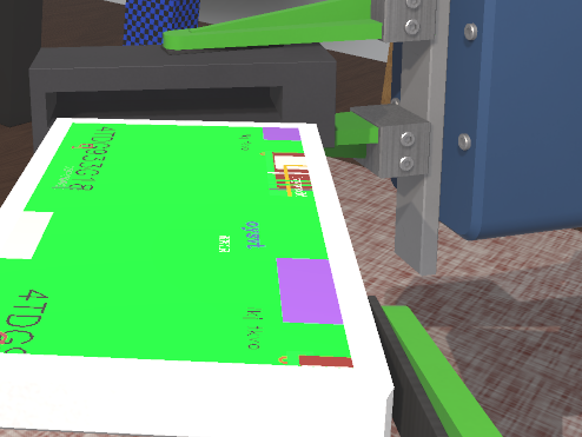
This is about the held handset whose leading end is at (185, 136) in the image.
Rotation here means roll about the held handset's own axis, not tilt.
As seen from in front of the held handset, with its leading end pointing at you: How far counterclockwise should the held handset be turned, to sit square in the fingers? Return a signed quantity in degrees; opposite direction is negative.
0
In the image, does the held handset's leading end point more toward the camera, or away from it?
Away
